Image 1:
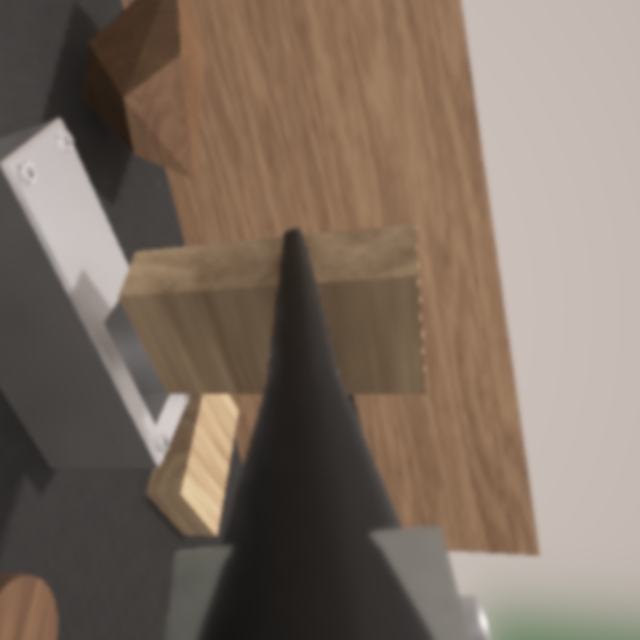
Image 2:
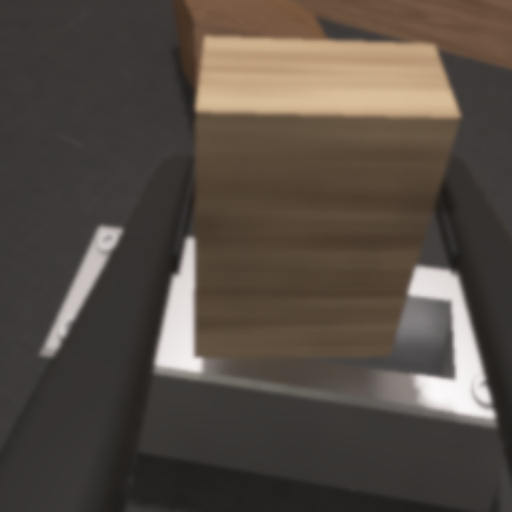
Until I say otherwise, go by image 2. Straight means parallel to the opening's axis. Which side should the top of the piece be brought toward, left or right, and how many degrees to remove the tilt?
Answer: Left, 7°

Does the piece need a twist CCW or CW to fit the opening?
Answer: It needs an 11° twist CW.

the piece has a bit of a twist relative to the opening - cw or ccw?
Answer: ccw

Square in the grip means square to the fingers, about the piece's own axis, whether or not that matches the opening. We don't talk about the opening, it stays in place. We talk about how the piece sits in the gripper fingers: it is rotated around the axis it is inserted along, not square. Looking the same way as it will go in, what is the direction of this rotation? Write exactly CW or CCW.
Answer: CCW

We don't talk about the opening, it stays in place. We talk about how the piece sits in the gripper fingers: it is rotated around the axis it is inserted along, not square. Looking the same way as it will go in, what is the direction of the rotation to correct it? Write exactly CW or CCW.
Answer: CW

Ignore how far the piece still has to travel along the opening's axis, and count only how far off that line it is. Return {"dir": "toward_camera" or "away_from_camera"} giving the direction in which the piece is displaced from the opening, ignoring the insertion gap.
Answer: {"dir": "toward_camera"}

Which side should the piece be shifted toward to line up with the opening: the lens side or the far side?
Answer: the far side

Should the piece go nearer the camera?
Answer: No

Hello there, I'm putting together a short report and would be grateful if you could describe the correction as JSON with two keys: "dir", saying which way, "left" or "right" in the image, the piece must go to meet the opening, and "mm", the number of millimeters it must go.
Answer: {"dir": "right", "mm": 17}
